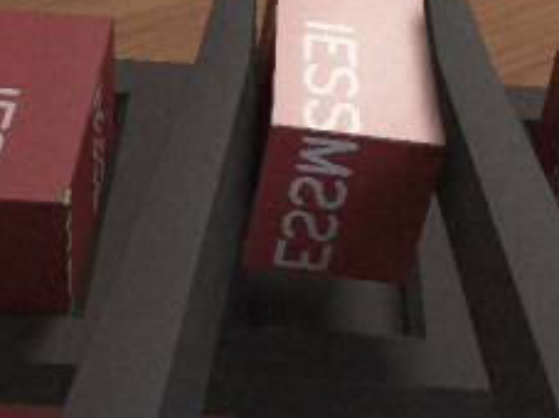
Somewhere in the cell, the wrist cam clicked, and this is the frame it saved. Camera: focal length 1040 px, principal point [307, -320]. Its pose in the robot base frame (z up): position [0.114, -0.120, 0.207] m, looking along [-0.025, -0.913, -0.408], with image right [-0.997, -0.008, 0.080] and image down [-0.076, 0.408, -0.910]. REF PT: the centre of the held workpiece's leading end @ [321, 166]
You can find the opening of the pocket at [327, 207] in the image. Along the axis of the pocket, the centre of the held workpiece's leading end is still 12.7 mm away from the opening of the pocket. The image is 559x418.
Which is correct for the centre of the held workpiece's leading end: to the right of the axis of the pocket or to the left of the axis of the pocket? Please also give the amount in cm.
left, 0.17 cm
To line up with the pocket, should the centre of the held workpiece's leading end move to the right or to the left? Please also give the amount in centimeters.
right, 0.17 cm
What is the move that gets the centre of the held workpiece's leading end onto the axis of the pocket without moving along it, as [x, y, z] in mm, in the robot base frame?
[-2.1, -3.3, 0.0]
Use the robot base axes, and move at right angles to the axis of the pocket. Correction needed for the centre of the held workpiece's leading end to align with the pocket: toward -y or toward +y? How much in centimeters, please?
-y, 0.33 cm
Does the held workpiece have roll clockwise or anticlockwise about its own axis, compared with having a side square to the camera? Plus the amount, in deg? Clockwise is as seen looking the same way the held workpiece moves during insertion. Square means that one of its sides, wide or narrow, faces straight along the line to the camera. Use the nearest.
anticlockwise, 11.9°
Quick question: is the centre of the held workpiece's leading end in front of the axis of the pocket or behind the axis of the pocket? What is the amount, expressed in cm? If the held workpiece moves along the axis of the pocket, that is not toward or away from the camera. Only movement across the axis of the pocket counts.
in front, 0.35 cm
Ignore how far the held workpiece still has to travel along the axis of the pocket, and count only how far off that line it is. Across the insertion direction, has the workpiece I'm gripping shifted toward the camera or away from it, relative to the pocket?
It has shifted toward the camera.
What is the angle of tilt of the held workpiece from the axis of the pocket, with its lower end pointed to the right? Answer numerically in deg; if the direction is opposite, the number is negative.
-5.0
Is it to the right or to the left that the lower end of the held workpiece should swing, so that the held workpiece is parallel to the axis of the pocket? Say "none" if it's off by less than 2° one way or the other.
right
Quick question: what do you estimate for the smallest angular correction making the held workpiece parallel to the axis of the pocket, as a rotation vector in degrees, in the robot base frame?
[0, 5, 0]
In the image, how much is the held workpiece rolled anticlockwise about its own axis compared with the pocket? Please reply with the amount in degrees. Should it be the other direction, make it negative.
0.5
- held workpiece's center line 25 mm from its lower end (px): [352, 39]
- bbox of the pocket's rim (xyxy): [246, 110, 411, 326]
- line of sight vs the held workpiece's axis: 42.2°
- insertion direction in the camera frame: [-0.08, 0.91, 0.41]
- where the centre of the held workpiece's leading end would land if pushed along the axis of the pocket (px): [314, 224]
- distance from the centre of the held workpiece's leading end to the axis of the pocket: 0.39 cm
